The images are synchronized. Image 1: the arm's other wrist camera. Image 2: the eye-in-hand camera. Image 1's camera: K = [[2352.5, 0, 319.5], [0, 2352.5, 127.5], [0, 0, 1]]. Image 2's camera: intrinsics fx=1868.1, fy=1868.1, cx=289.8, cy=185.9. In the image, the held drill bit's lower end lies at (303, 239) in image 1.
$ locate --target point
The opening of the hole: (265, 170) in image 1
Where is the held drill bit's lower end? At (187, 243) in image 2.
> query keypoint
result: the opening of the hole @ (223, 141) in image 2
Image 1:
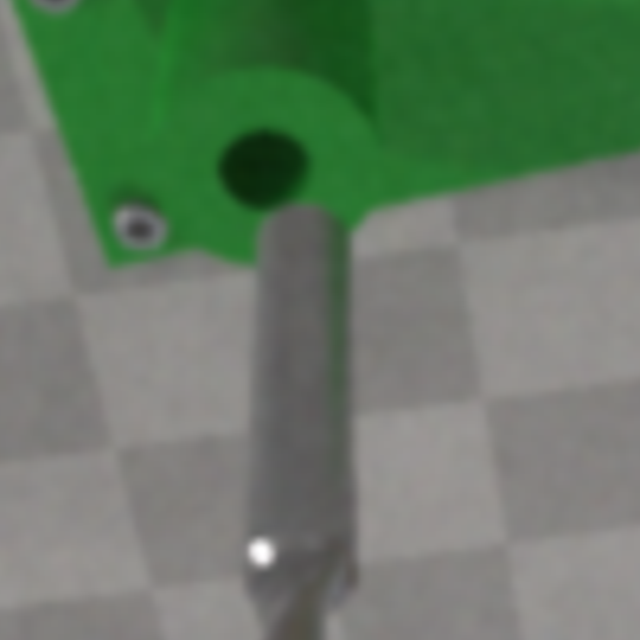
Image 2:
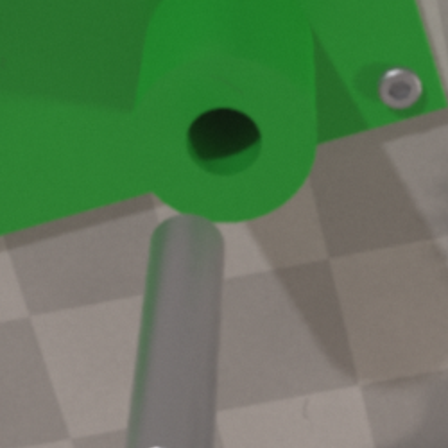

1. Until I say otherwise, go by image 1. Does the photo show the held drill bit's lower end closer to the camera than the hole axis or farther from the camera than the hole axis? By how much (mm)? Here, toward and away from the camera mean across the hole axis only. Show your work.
Image 1: leading end at (303, 239), hole at (265, 170)
Image 2: leading end at (187, 243), hole at (223, 141)
Let g be the gap along the axis, d the offset away from image 1's camera, and s the offset to the right in image 1
s ≈ 3.8 mm
In image 1 it looks 6.1 mm out along the axis: 0.52 g + 0.86 d - 0.01 s = 6.1
In image 2 it looks 11.8 mm out along the axis: 0.45 g - 0.89 d + 0.08 s = 11.8
Solving: g = 18.1 mm, d = -3.8 mm
Final answer: 3.8 mm closer
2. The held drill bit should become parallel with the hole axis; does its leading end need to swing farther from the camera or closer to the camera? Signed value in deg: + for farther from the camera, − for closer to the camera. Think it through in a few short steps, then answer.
Leading end at (303, 239)
50 mm back along its center line: (299, 619)
If it were straight, that would be at (299, 619)
The difference has a component of 0.0 px closer to the camera
At about 10.64 px/mm, that's 0.0 / 10.64 = 0.0 mm
Its back end leans asin(0.0 / 50) = 0° that way
Final answer: 0
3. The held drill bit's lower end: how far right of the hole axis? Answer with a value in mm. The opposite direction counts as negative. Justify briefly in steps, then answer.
Leading end at (303, 239), hole at (265, 170)
Gap along the axis ≈ 18.2 mm
Pushed straight in, it lands at (305, 137)
Its miss has a component of 39.1 px right
Scale that way ≈ 10.32 px/mm
Offset = 39.1 / 10.32 = 3.8 mm
Final answer: 3.8
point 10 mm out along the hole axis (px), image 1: (263, 225)
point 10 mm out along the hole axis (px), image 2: (221, 179)
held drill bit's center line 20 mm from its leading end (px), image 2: (179, 338)
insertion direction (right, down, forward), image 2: [0.00, -0.47, 0.88]
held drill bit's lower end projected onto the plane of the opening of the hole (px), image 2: (194, 170)
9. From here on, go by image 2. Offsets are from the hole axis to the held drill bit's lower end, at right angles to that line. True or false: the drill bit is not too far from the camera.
False
